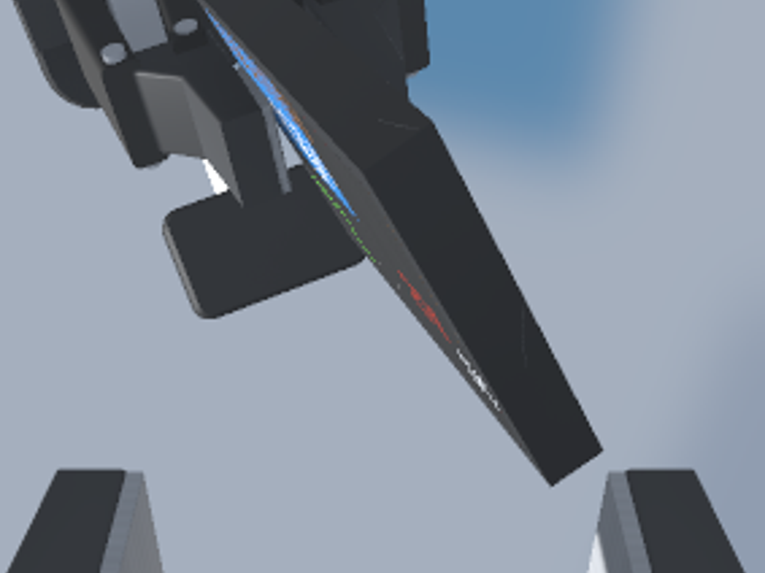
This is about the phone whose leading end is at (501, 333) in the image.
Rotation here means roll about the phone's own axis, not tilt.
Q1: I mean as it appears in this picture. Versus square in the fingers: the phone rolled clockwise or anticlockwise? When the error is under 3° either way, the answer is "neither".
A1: anticlockwise

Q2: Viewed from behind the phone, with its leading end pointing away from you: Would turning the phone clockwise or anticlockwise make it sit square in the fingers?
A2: anticlockwise

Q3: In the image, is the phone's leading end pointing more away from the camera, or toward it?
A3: toward

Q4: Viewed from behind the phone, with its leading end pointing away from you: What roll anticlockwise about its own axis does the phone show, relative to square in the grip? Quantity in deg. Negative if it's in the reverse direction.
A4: -17

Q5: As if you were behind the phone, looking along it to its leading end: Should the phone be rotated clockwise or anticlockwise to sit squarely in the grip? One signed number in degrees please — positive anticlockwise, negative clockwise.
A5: 17
